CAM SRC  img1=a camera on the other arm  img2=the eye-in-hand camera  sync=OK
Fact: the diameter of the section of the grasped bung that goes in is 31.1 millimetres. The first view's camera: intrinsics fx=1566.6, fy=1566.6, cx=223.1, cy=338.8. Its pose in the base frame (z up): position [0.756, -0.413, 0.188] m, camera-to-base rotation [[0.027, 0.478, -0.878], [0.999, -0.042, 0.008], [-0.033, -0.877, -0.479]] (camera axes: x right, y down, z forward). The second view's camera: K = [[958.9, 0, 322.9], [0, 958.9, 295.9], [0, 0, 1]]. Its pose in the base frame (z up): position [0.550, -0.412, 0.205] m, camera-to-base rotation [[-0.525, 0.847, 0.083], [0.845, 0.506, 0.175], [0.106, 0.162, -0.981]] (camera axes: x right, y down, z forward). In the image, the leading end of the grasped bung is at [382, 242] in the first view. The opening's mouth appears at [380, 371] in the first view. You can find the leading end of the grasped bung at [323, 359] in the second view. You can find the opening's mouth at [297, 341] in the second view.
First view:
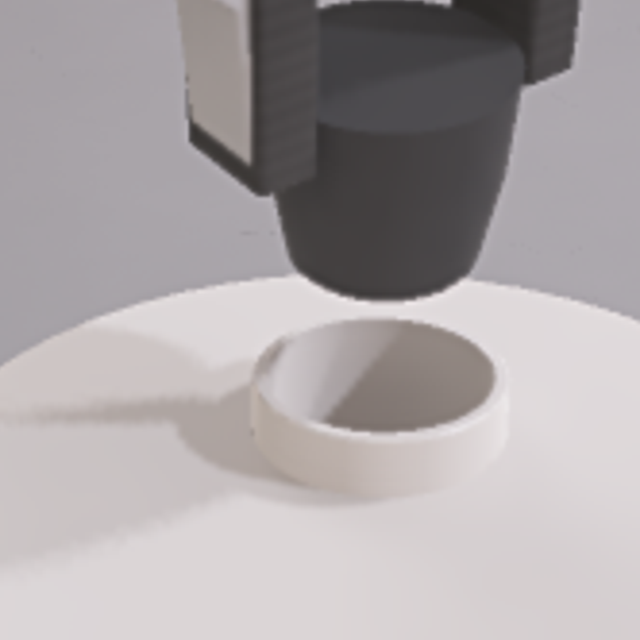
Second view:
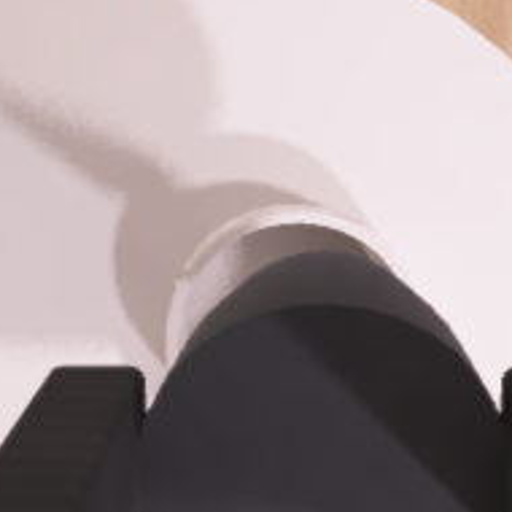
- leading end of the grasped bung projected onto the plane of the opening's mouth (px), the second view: [308, 328]
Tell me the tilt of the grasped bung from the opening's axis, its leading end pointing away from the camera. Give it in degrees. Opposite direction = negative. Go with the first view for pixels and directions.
+11
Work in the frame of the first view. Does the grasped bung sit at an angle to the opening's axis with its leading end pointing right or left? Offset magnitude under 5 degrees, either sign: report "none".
none
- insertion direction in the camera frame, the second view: [-0.11, -0.16, 0.98]
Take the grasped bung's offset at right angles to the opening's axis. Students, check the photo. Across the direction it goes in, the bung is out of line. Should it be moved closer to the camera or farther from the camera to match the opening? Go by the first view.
Closer
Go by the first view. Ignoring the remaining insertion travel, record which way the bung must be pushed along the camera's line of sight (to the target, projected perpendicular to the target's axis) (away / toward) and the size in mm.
Toward, 2.3 mm
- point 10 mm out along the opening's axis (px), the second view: [303, 358]
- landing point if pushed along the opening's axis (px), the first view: [380, 363]
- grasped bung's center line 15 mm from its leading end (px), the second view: [323, 417]
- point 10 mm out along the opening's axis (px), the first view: [381, 308]
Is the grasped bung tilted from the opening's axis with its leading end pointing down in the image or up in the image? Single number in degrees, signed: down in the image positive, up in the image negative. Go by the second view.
-9
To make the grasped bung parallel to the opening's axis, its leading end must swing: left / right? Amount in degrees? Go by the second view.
6 degrees left
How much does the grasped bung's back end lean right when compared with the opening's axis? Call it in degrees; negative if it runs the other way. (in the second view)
-6
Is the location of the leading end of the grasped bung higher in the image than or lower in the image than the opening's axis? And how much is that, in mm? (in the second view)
1.8 mm higher
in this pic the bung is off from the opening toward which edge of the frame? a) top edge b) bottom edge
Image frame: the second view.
a
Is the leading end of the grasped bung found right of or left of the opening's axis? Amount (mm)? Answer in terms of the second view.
1.5 mm right
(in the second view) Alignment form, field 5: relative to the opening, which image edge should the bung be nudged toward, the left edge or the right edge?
Left edge
